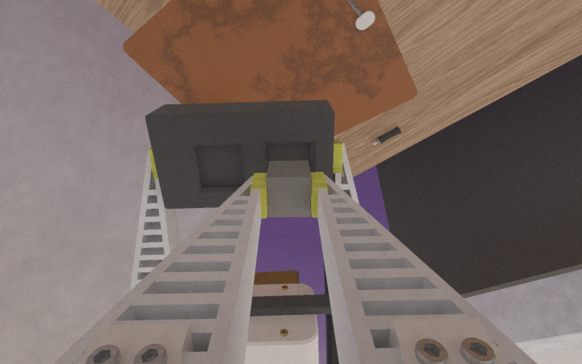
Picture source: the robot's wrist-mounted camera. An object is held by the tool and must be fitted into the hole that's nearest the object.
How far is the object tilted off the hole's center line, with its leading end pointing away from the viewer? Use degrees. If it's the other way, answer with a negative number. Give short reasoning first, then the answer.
If it were straight, the object would be seen about 24° from end-on
It's seen about 22° from end-on
Its back end leans 24 - 22 = 2° toward the viewer, so its leading end points away from the viewer
=> 2

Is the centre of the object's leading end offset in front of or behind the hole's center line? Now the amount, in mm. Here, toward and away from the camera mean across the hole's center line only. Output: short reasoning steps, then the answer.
Leading end at x=288, y=178, hole at x=289, y=166
Gap along the axis ≈ 11.7 mm
Pushed straight in, it lands at x=288, y=169
Its miss has a component of 3.4 px away from the viewer
Scale that way ≈ 1.77 px/mm
Offset = 3.4 / 1.77 = 1.9 mm
=> behind, 1.9 mm
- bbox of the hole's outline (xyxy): [264, 143, 311, 187]
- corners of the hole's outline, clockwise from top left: x=264, y=145, x=311, y=143, x=311, y=186, x=267, y=187
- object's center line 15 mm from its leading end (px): x=289, y=191
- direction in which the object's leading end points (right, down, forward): [-0.01, -0.38, 0.92]
